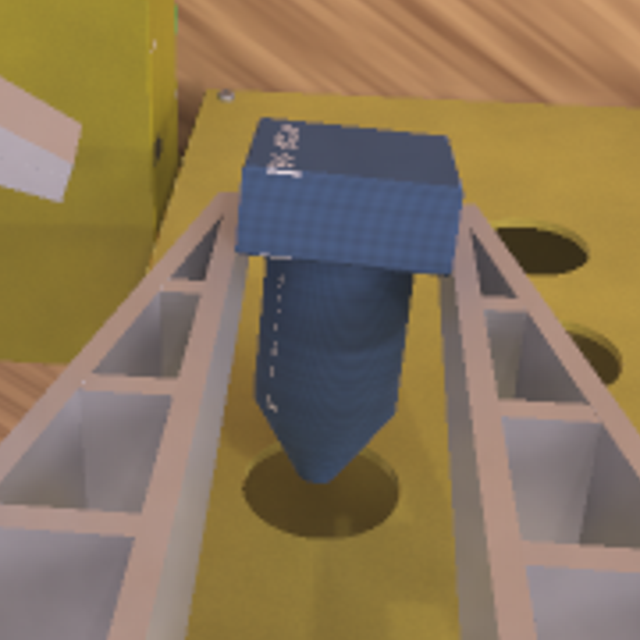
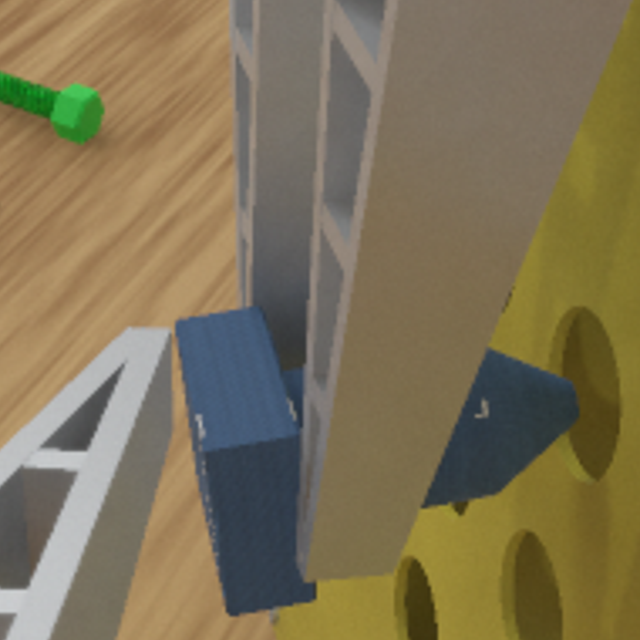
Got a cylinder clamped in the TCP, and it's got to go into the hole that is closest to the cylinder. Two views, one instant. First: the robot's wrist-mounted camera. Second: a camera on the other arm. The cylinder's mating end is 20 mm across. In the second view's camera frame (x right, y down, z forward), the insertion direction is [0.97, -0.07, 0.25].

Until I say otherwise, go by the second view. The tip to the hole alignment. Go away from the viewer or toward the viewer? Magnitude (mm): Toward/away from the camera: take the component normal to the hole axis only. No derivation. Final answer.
0 mm
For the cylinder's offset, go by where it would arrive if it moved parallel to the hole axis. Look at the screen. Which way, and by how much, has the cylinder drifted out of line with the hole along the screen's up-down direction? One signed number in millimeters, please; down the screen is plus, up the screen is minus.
+1 mm
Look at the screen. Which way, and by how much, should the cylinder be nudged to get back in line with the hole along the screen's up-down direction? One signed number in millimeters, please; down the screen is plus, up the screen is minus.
-1 mm
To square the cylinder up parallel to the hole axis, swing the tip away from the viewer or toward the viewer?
Away
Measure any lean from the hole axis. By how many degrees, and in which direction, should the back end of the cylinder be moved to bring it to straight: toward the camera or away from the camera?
9.0°, toward the camera
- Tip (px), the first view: [316, 473]
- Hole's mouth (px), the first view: [320, 484]
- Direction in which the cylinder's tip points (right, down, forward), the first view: [-0.08, 0.94, 0.33]
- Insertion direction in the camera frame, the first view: [-0.01, 0.87, 0.49]
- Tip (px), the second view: [572, 401]
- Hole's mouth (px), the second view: [582, 394]
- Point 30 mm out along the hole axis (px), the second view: [355, 409]
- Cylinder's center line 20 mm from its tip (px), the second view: [418, 428]
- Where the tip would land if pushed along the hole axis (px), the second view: [583, 400]
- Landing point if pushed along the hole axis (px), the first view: [315, 482]
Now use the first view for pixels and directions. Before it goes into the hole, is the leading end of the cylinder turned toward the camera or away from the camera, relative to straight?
toward
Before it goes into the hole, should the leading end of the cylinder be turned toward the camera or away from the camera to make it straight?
away
